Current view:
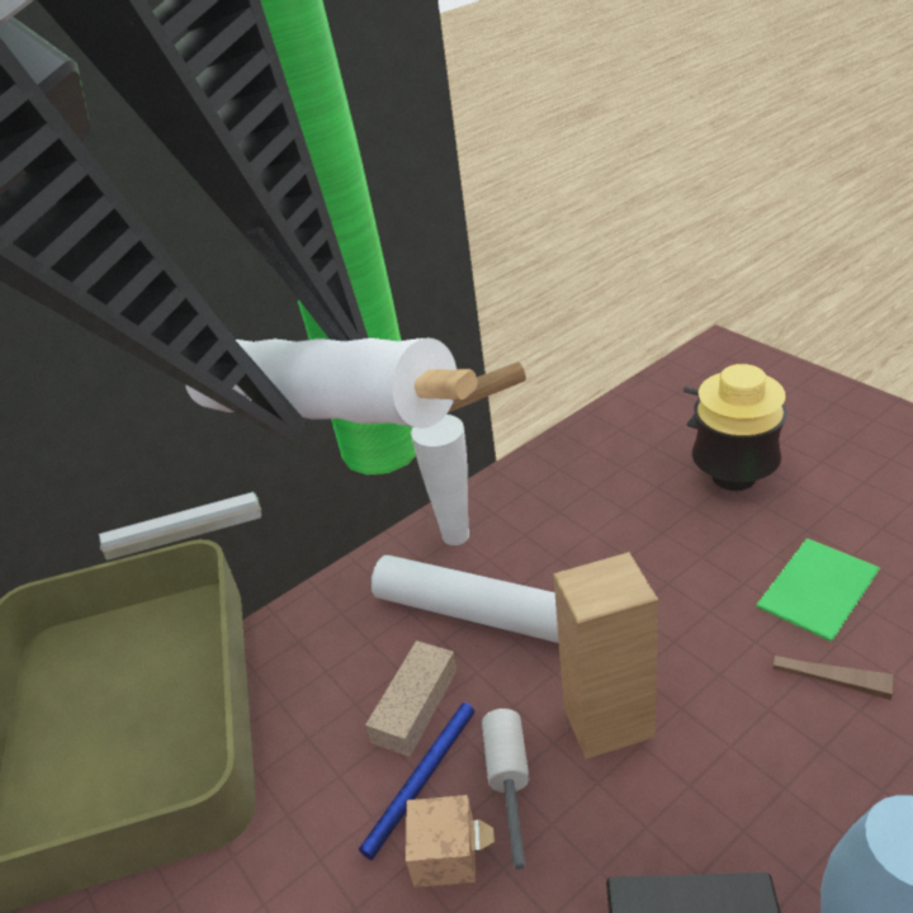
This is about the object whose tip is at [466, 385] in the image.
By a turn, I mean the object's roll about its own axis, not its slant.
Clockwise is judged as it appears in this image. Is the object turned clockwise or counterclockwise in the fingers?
Clockwise
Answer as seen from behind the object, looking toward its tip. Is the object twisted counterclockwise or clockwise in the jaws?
Counterclockwise
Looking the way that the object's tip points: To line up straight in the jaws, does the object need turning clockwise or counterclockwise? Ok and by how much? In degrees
Clockwise, 17.2 deg
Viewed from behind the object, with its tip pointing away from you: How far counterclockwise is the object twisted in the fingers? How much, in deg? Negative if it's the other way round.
17.2
